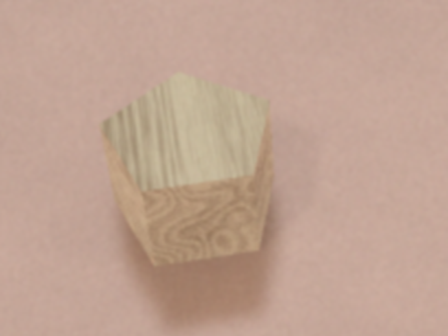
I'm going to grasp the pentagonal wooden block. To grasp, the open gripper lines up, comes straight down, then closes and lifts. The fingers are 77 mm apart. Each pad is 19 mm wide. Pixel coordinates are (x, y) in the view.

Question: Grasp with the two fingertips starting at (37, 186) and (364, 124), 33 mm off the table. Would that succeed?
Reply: No
